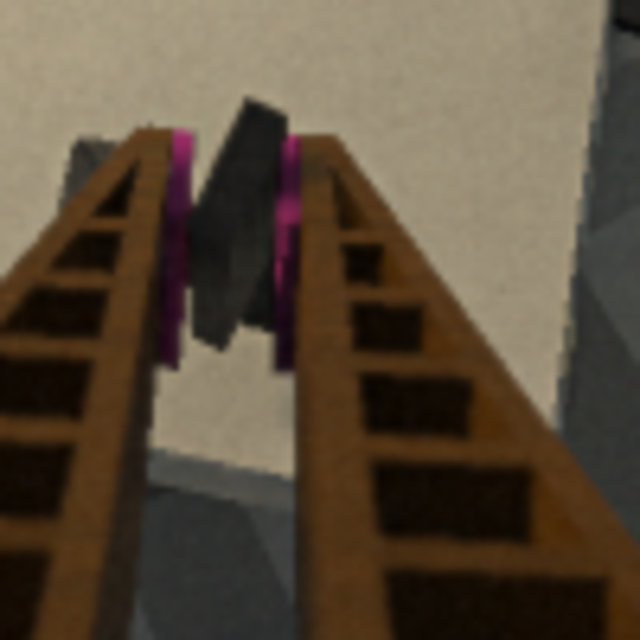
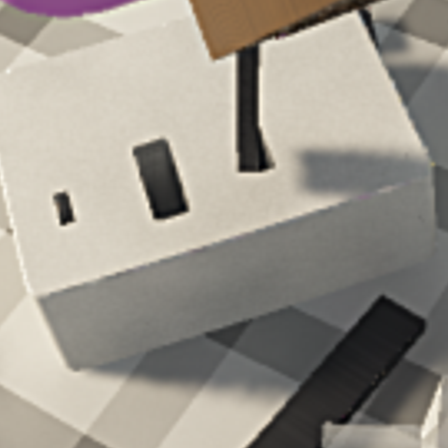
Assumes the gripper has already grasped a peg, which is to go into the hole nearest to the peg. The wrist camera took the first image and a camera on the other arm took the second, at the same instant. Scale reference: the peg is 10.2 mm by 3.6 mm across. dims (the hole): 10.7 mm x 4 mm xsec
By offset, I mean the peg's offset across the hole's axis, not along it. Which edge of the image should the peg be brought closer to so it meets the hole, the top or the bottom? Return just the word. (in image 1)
top
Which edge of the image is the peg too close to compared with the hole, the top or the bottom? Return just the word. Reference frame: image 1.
bottom
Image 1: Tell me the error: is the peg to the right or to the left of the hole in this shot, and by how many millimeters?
To the left, 3 millimeters
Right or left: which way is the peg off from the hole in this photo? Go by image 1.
It's off to the left.
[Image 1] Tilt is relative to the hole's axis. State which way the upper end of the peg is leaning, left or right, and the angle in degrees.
Right, 8 degrees
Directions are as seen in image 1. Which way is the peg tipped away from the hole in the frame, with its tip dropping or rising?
rising
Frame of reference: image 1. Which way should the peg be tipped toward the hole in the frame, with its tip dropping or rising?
dropping
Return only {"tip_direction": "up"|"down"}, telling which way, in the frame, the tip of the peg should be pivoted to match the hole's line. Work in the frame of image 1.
{"tip_direction": "down"}
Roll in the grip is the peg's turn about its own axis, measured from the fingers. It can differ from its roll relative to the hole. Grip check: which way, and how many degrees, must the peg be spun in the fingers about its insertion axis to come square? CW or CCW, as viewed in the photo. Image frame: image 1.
CCW 23°
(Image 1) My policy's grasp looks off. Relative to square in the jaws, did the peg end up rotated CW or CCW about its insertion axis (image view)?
CW
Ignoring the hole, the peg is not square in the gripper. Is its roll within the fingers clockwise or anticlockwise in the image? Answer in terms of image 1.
Clockwise
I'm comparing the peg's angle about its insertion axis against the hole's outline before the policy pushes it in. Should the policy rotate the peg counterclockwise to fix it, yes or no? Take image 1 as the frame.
Yes.
